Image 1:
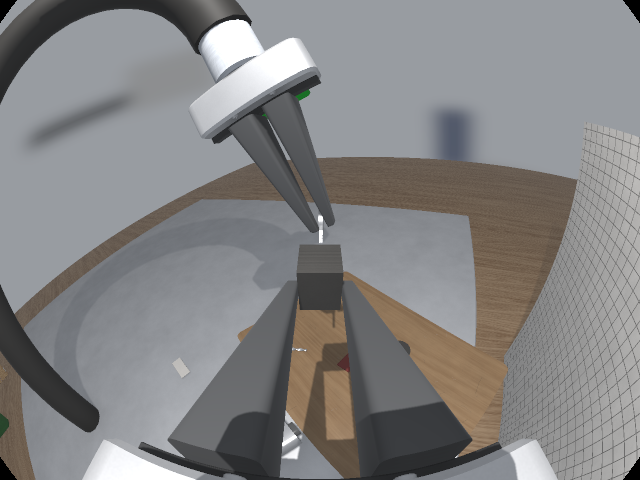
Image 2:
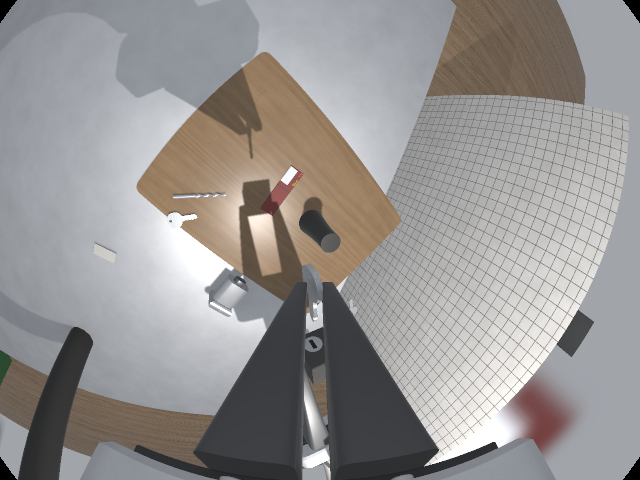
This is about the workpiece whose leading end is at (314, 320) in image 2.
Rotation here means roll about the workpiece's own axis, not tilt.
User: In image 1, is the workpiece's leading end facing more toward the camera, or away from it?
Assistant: Toward
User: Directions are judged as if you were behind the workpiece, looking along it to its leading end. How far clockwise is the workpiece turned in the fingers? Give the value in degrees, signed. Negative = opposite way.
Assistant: -25
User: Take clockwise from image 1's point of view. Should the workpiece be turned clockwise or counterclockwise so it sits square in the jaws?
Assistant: Counterclockwise
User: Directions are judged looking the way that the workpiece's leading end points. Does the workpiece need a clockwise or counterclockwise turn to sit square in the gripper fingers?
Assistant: Clockwise
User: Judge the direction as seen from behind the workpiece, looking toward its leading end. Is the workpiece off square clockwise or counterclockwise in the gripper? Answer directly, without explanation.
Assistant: Counterclockwise
